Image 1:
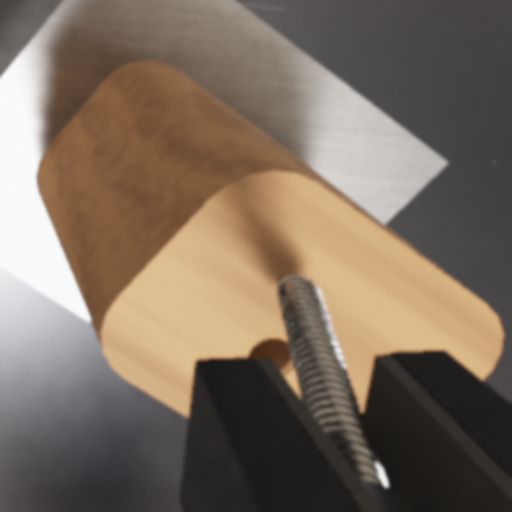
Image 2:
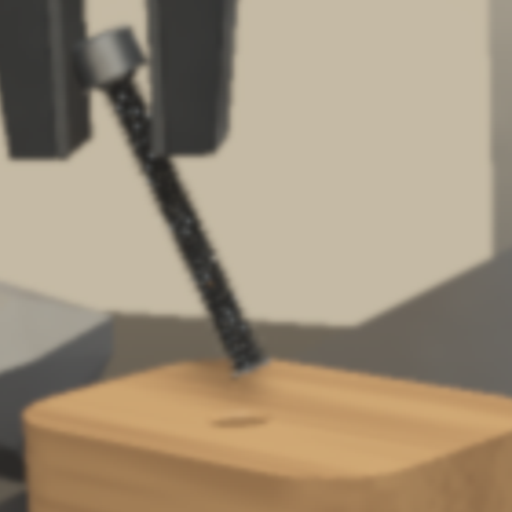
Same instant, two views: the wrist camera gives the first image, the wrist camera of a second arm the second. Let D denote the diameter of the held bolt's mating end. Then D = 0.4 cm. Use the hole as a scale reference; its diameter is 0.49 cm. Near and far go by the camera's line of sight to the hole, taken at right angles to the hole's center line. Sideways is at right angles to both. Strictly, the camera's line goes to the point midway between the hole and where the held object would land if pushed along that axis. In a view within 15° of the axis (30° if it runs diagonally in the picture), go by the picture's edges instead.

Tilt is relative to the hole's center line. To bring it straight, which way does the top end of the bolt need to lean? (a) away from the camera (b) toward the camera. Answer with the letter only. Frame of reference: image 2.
b

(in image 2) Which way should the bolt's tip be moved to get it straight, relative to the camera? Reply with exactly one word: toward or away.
away

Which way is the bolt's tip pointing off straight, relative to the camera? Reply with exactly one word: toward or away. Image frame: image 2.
toward

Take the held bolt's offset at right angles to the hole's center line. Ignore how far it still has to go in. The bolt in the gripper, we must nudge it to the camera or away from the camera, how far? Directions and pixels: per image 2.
To the camera, 10 mm.

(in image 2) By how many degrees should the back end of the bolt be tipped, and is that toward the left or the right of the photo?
22°, toward the right.

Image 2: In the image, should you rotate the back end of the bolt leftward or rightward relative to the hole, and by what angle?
Rightward, 22°

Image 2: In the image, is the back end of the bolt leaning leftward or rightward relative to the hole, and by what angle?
Leftward, 22°

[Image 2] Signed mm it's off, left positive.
-1 mm
